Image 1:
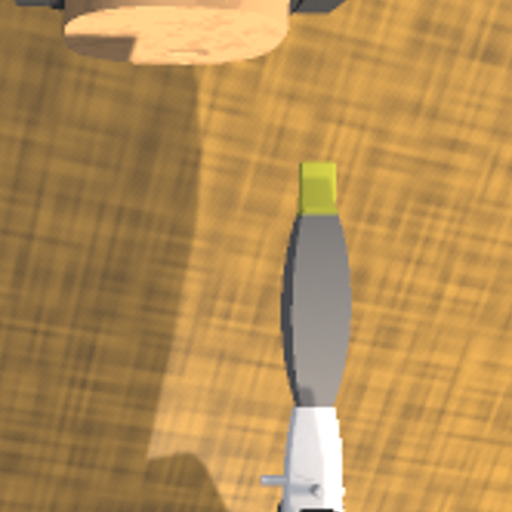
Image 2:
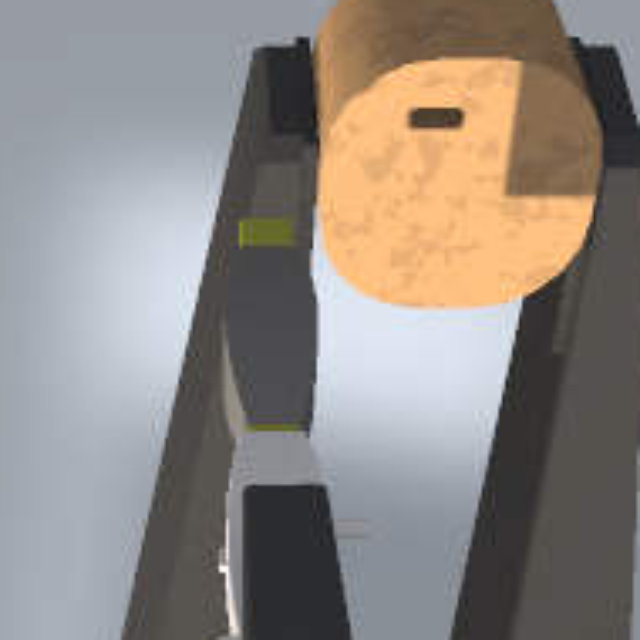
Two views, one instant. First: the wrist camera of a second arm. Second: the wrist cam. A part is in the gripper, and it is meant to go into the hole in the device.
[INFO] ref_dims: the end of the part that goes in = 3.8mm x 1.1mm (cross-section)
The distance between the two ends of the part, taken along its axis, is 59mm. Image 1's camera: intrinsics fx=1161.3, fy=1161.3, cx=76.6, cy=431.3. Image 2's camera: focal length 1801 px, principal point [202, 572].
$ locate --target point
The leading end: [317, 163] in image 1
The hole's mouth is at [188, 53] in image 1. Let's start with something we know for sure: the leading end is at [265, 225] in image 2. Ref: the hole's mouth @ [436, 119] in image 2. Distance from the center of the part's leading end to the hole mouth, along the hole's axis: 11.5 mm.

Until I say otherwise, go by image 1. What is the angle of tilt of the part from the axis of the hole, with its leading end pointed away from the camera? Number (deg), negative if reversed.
0
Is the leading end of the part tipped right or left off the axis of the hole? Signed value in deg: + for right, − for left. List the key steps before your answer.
Leading end at [317, 163]
30 mm back along its center line: [313, 444]
If it were straight, that would be at [307, 444]
The difference has a component of 6.1 px right
At about 9.4 px/mm, that's 6.1 / 9.4 = 0.6 mm
Its rear end leans asin(0.6 / 30) = 1° that way, so its leading end points left
So: -1
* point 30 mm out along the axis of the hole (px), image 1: [181, 335]
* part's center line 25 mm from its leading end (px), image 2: [273, 436]
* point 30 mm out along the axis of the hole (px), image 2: [487, 346]
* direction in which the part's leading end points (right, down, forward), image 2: [0.01, -0.68, 0.73]
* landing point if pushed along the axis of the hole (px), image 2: [259, 145]
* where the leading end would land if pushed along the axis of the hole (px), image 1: [321, 51]
